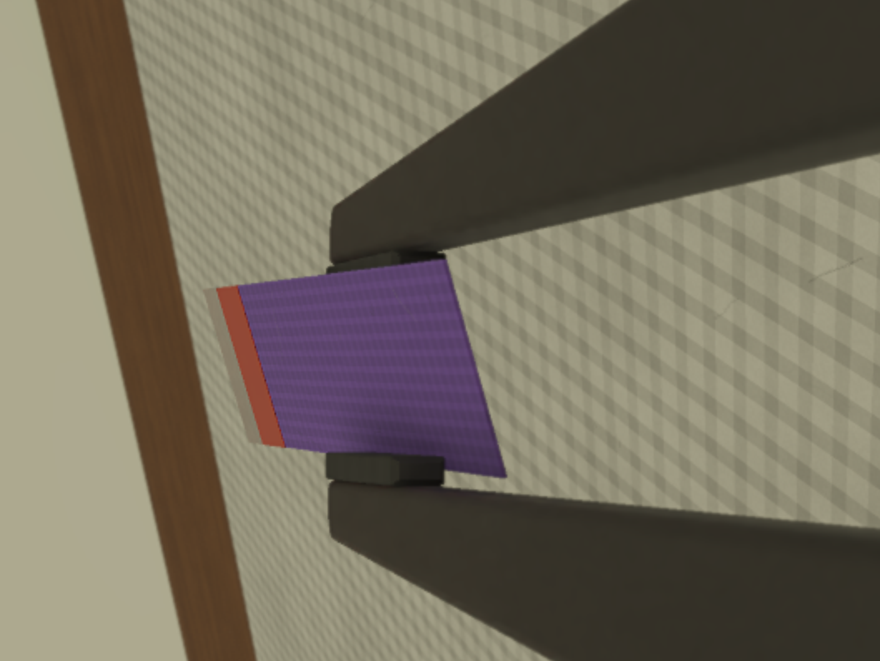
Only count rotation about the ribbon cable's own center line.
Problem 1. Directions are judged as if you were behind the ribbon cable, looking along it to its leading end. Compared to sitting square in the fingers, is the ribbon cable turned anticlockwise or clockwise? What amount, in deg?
Anticlockwise, 19°
